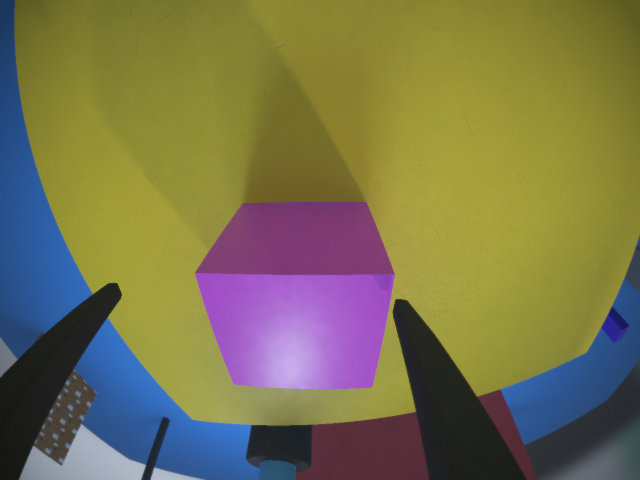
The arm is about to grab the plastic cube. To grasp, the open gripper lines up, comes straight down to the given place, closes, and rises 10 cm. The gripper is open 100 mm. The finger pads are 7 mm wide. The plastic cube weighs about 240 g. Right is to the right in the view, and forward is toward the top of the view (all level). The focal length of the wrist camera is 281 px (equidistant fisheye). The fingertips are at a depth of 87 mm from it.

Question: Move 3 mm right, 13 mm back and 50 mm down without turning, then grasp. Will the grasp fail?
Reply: No.

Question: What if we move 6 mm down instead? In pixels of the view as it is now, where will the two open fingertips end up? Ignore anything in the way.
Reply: [128, 279] and [390, 293]

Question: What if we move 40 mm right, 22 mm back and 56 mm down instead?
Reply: [253, 262] and [436, 266]

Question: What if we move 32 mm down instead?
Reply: [156, 248] and [378, 255]

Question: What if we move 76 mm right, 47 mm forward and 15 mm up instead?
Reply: [317, 159] and [626, 201]

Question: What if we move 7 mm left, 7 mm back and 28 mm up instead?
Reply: [76, 351] and [380, 394]

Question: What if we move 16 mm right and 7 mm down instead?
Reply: [160, 281] and [433, 291]

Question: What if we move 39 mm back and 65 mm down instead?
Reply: [198, 276] and [361, 282]

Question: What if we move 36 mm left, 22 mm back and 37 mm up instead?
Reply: [43, 375] and [274, 443]
